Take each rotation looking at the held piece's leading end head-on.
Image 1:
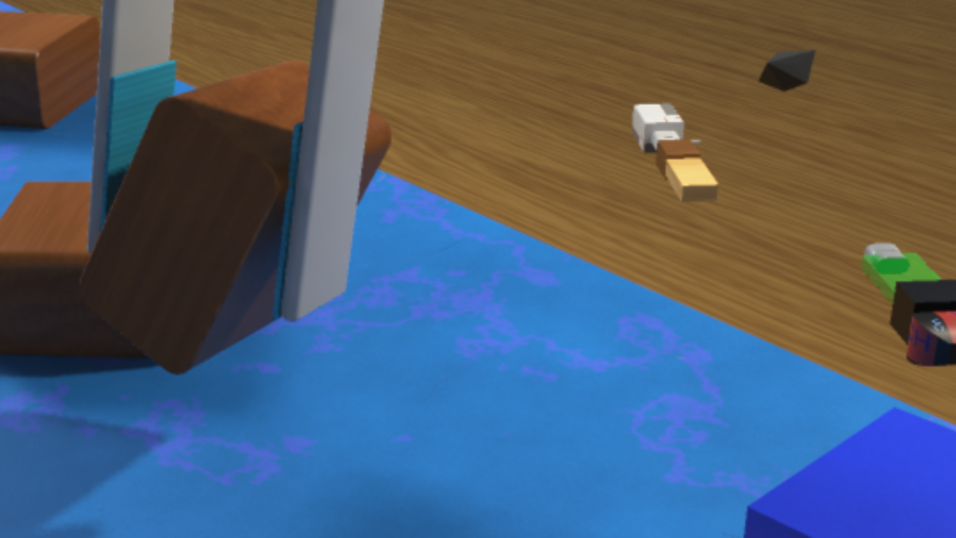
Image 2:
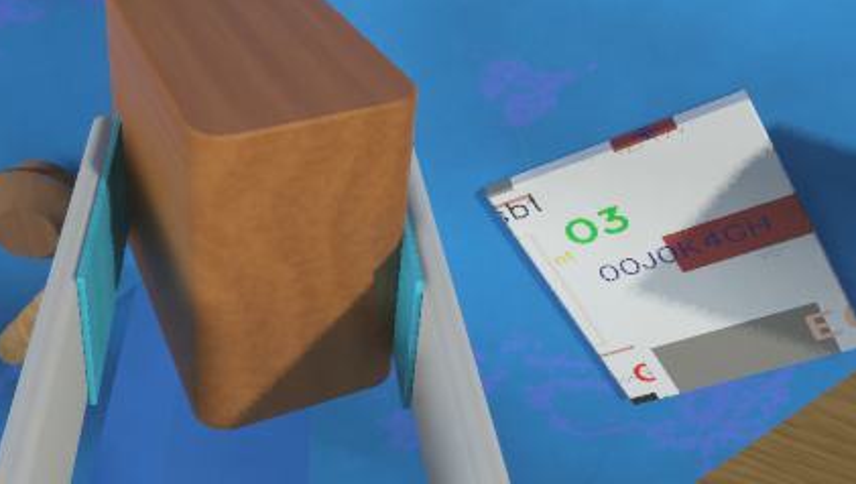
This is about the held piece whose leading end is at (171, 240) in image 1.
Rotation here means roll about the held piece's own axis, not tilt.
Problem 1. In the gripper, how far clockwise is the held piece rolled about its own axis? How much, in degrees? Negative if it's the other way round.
21
